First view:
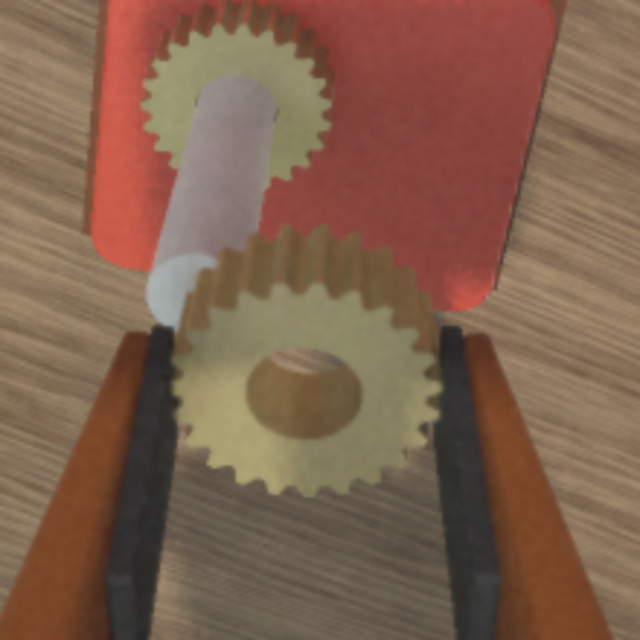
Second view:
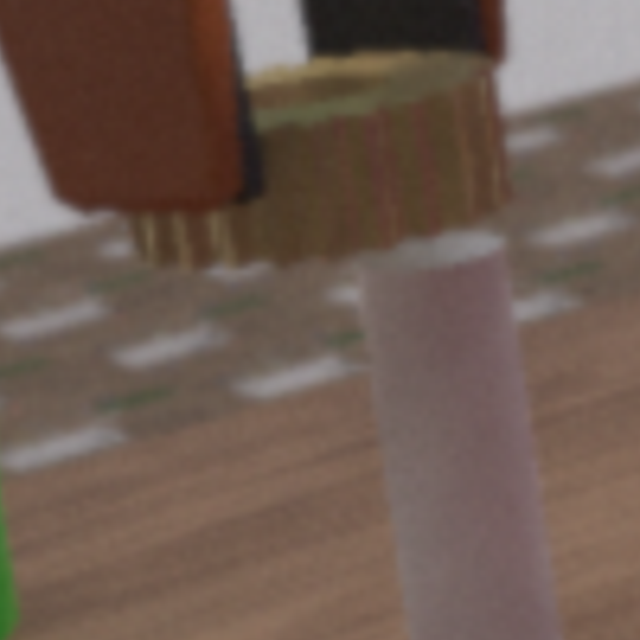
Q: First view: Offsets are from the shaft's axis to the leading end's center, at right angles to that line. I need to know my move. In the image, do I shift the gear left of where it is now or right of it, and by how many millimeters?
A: Left of it, 14 mm
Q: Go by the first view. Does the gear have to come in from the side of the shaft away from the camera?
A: No
